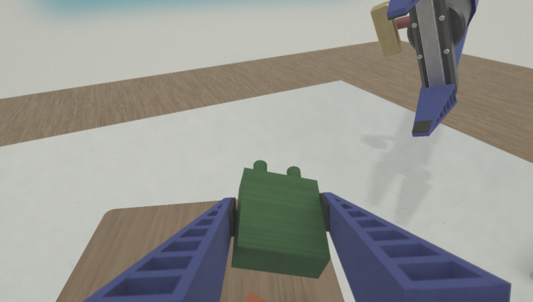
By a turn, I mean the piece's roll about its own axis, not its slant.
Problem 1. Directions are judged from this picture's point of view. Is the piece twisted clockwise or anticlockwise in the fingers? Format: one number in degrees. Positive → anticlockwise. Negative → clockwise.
-16
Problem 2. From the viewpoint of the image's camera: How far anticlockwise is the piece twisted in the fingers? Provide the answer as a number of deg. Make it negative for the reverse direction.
-16
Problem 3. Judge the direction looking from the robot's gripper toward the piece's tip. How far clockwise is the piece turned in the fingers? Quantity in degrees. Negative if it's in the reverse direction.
16
